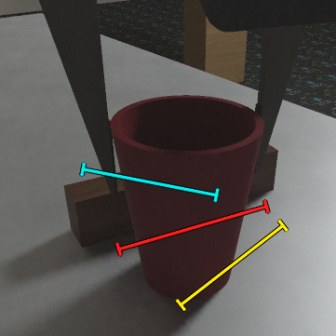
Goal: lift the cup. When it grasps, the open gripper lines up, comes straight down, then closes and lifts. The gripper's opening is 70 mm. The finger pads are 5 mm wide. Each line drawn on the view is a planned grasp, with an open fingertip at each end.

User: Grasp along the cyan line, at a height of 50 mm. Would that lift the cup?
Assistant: Yes.
